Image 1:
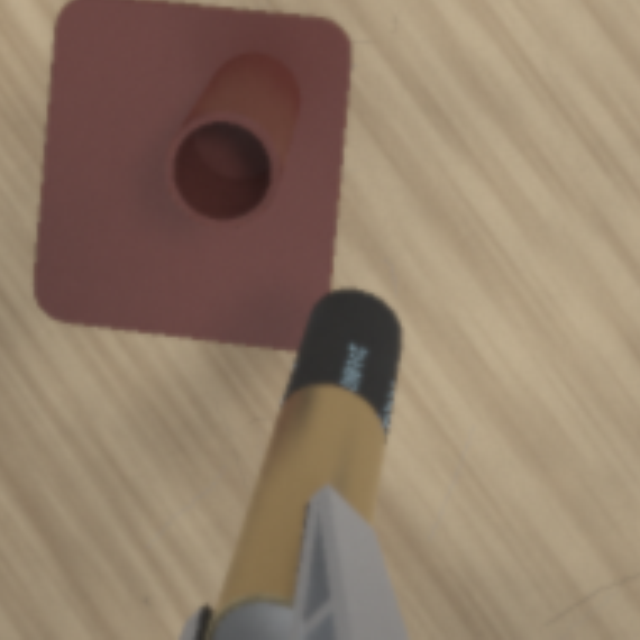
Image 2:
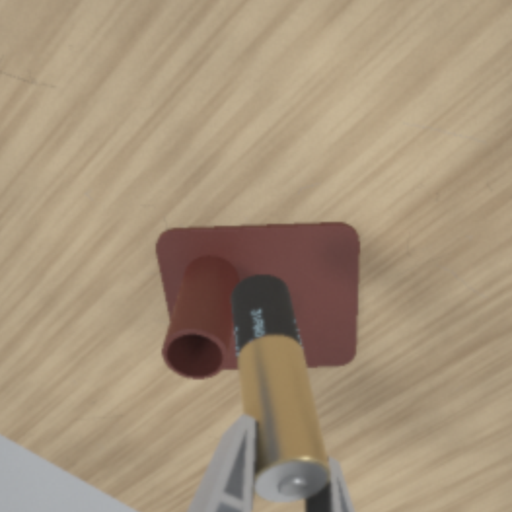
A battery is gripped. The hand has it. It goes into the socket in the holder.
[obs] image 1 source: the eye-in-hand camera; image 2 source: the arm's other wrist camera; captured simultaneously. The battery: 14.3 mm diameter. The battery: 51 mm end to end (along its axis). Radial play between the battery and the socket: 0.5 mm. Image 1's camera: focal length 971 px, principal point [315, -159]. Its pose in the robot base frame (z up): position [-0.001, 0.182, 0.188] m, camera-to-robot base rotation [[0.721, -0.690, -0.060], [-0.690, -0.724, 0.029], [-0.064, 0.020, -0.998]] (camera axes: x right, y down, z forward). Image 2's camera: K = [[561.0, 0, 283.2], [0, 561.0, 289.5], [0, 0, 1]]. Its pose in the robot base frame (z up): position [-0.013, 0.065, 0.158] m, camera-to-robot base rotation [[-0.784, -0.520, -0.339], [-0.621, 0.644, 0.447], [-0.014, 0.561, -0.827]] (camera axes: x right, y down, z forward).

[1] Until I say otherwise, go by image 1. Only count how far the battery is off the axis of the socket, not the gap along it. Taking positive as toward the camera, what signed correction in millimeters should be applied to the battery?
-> +17 mm

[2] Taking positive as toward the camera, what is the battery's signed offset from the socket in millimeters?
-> -17 mm

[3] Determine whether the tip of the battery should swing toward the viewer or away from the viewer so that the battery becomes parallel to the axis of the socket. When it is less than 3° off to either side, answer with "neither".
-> away

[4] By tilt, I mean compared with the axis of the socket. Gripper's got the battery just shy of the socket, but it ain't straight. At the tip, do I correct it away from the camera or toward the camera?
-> Away

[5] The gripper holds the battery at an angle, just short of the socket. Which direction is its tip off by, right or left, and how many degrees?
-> Right, 6 degrees

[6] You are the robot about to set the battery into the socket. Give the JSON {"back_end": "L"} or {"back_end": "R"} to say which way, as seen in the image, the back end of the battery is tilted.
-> {"back_end": "L"}
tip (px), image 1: [355, 331]
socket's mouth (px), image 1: [222, 170]
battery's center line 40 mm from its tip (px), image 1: [297, 570]
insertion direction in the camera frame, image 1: [0.06, -0.02, 1.00]
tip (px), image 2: [260, 296]
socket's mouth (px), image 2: [194, 356]
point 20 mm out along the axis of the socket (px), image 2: [182, 410]
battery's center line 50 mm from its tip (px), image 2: [291, 482]
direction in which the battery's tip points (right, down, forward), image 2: [-0.14, -0.65, 0.75]
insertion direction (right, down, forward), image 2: [0.01, -0.56, 0.83]
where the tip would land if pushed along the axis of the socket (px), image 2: [261, 285]
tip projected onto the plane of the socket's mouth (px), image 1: [356, 315]

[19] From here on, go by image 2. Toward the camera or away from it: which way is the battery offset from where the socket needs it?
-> Toward

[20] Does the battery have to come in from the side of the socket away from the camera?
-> No

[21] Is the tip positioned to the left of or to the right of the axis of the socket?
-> right

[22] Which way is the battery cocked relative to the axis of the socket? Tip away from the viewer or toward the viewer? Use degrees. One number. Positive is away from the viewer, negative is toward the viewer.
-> -5

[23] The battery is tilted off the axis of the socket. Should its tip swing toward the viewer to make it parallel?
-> no
